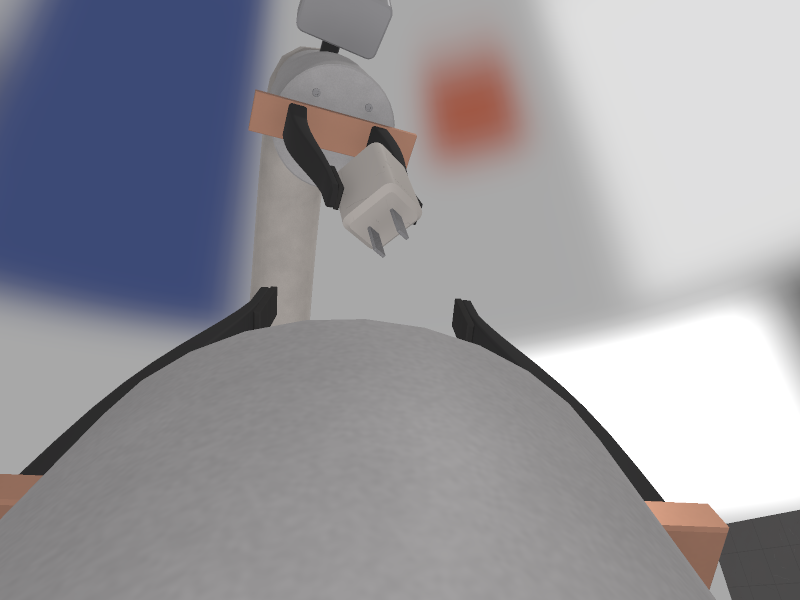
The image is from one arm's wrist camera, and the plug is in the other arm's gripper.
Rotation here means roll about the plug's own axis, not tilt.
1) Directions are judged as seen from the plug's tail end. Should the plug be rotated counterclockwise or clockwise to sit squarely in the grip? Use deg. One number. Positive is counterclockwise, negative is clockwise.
-31
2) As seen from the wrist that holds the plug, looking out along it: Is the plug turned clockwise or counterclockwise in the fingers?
counterclockwise
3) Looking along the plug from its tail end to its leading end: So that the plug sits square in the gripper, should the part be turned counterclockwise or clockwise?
clockwise
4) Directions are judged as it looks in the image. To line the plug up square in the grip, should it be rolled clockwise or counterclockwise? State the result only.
counterclockwise
